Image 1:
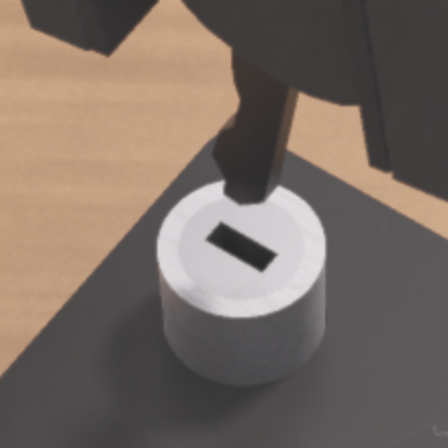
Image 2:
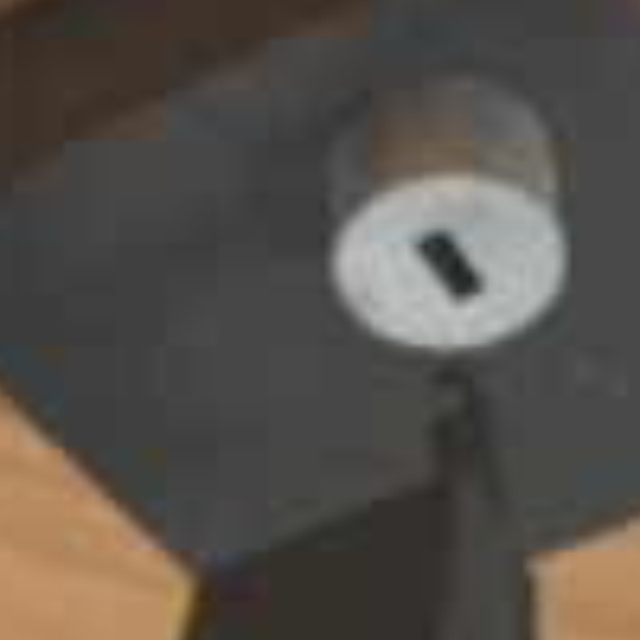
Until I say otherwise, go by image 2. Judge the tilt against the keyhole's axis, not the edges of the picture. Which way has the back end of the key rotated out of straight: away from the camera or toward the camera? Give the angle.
Away from the camera, 9°

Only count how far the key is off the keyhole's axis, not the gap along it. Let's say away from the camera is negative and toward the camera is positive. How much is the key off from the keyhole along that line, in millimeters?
-0.8 mm

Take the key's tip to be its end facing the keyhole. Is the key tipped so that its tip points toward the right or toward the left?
Its tip points toward the left.

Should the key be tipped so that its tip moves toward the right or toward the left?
Its tip should move toward the right.
